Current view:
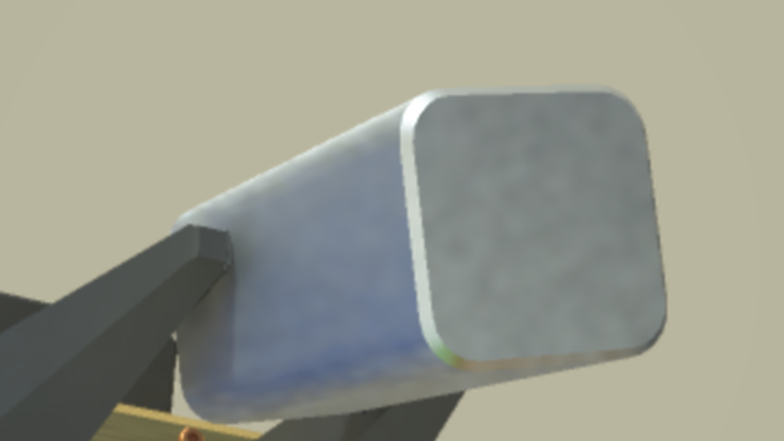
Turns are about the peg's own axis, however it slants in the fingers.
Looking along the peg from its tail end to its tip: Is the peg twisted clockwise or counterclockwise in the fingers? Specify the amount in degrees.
16° clockwise
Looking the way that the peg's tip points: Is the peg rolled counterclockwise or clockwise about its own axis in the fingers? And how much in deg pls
16° clockwise
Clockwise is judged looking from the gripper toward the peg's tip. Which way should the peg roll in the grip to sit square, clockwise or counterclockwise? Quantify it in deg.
16° counterclockwise
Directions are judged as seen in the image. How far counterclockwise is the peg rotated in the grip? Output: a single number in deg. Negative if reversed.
+16
